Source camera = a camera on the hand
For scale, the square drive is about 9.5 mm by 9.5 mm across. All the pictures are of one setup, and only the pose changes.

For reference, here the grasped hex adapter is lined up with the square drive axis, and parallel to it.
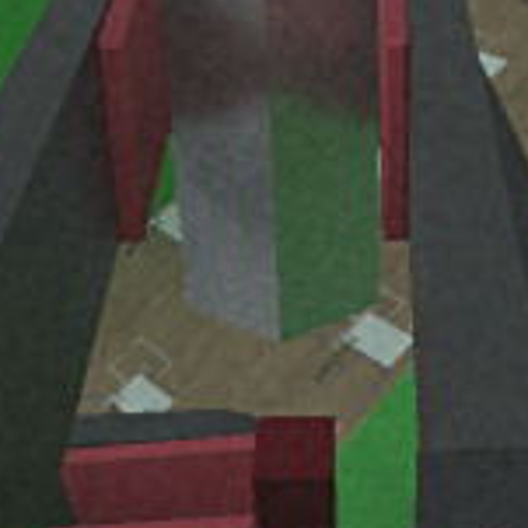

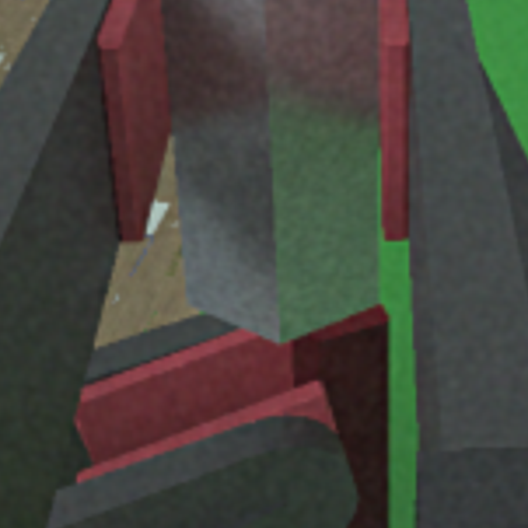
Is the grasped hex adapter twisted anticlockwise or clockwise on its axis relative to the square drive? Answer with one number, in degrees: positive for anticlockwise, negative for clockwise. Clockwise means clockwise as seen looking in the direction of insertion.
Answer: -22.1

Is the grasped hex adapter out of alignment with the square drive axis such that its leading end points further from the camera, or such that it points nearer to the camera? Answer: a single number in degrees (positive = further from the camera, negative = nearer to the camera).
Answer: 0.0

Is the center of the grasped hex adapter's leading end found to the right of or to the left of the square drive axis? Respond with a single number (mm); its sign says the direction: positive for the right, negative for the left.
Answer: -5.8

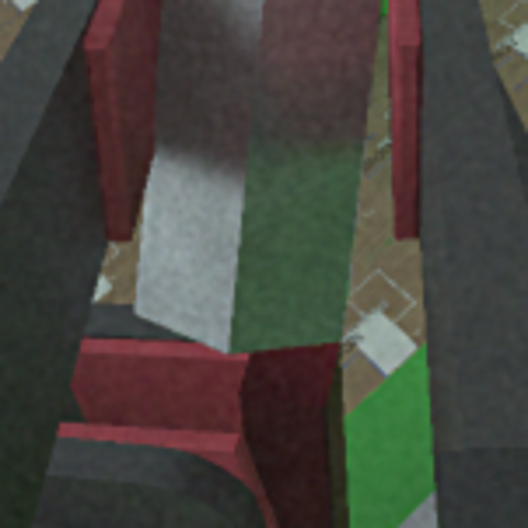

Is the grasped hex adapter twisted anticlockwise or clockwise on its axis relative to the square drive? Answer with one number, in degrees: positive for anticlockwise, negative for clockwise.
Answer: 4.3

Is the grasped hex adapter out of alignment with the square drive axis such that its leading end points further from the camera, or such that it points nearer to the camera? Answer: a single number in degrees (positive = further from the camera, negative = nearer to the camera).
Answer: -22.4

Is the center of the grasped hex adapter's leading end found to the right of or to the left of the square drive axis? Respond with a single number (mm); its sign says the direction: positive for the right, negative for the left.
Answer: -4.0

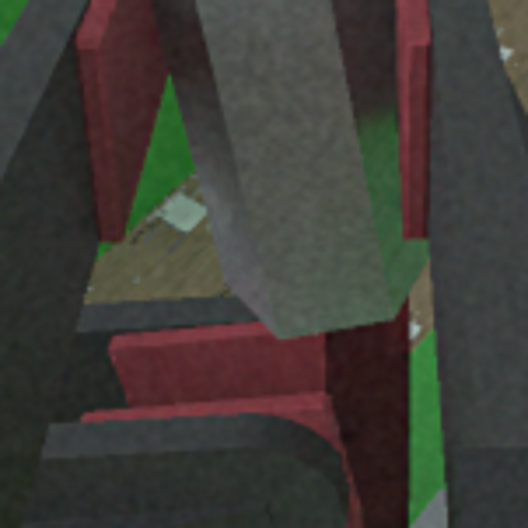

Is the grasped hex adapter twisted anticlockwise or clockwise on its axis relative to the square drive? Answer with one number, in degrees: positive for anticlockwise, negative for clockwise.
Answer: -25.6

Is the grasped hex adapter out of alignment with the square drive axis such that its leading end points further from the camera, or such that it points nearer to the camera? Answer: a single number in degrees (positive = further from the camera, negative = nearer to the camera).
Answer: -0.6

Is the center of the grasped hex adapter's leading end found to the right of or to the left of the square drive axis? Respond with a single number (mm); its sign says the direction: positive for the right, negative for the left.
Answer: -3.9

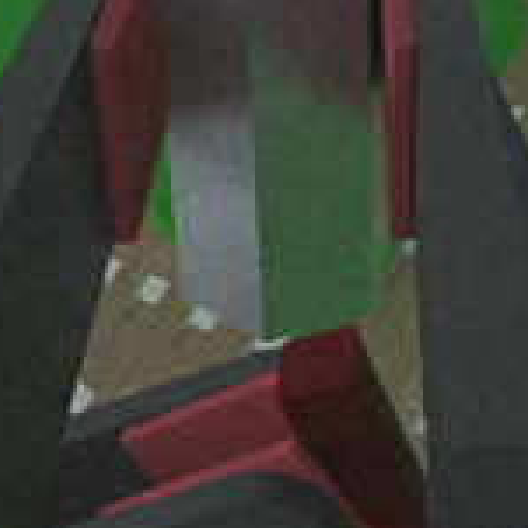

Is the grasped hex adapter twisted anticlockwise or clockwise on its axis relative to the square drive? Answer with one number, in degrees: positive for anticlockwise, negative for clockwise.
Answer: -7.8

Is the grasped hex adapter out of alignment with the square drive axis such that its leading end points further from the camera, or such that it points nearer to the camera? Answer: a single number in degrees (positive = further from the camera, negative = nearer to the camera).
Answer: 7.4

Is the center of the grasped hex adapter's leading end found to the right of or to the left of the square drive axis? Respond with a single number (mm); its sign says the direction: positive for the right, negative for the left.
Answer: 1.4

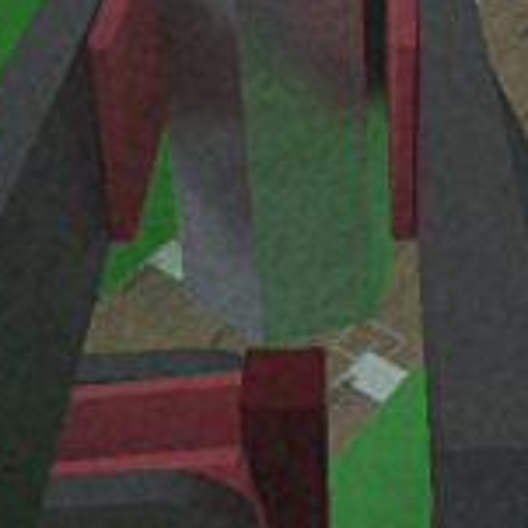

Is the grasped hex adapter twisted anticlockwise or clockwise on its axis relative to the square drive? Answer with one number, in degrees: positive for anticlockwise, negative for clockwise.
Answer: -11.6

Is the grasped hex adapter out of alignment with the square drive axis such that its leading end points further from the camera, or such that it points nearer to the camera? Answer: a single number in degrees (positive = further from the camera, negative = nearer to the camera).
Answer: -0.7

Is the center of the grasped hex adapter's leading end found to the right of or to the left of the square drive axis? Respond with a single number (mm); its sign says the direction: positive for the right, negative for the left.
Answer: 1.5

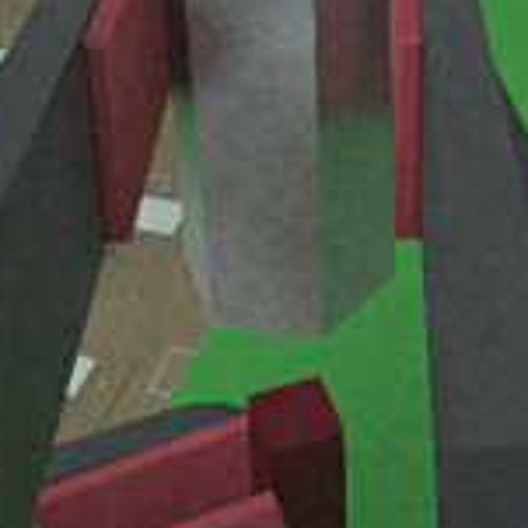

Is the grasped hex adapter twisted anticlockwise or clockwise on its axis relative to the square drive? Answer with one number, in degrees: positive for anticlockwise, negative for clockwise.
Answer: 0.0

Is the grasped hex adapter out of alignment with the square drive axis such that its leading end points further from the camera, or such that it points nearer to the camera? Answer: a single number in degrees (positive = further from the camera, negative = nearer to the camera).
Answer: 0.1

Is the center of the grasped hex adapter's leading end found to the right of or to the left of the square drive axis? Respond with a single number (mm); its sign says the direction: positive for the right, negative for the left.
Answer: 0.0
